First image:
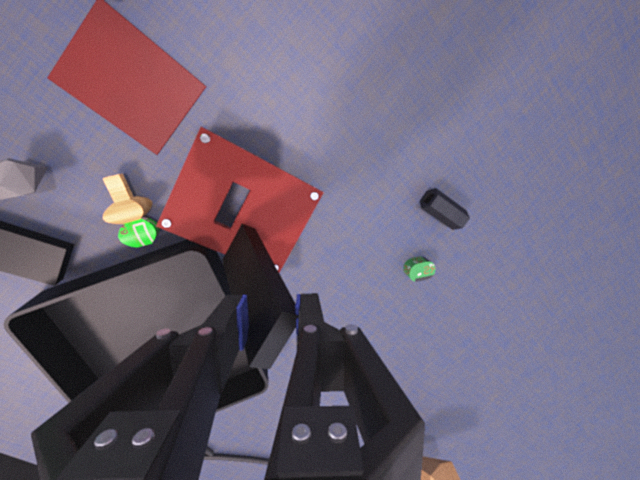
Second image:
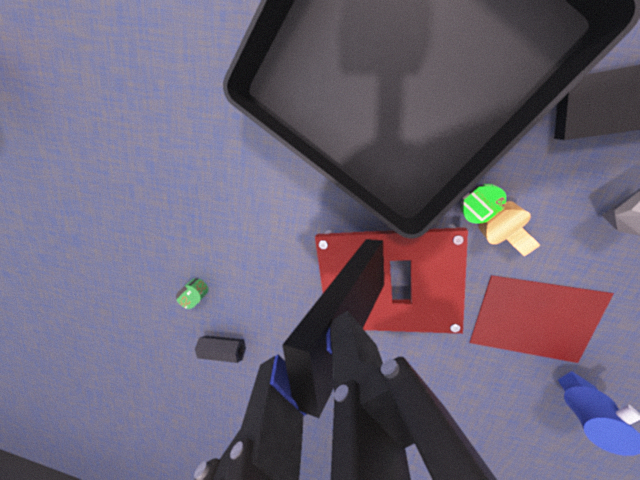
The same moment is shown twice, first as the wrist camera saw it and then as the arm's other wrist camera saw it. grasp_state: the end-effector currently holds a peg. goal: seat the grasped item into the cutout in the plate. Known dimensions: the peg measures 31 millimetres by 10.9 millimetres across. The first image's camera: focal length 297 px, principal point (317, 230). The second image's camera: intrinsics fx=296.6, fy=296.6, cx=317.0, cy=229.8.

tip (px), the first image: (238, 244)
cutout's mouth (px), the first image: (231, 206)
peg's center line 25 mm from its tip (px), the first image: (245, 261)
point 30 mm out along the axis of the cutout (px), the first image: (228, 217)
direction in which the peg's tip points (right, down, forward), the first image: [-0.39, -0.41, 0.83]
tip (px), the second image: (375, 262)
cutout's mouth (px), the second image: (401, 283)
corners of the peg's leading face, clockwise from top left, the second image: (365, 238), (383, 240), (384, 284), (368, 282)
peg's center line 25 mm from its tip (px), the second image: (363, 281)
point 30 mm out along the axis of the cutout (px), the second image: (403, 309)
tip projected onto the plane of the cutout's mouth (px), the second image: (375, 255)
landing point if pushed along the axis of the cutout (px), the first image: (239, 239)
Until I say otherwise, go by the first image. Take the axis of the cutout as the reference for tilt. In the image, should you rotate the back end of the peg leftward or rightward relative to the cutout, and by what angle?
Leftward, 13.3°
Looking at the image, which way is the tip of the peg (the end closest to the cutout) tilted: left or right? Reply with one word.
left
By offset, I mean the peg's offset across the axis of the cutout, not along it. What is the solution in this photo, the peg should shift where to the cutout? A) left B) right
A
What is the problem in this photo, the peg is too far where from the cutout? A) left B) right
B
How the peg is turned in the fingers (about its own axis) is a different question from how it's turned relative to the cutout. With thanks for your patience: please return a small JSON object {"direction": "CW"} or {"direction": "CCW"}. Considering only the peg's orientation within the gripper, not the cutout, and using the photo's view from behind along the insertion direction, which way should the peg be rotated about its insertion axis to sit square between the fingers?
{"direction": "CCW"}
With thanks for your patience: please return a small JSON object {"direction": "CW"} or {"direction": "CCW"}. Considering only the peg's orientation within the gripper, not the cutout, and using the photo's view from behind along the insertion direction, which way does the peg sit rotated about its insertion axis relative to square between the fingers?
{"direction": "CW"}
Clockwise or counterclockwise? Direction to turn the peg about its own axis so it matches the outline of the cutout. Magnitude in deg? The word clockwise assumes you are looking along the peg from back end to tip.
1.2 degrees counterclockwise
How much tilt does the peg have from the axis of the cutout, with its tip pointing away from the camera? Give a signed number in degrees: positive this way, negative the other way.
-3.5
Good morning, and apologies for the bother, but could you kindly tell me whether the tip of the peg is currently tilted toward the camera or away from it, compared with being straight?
Toward
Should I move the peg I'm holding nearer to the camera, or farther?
I should move it nearer.
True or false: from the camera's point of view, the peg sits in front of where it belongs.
False
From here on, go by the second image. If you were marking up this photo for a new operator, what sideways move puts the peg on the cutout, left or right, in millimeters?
Right, 16.1 mm
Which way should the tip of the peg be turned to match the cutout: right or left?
Left
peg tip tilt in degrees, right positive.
13.8
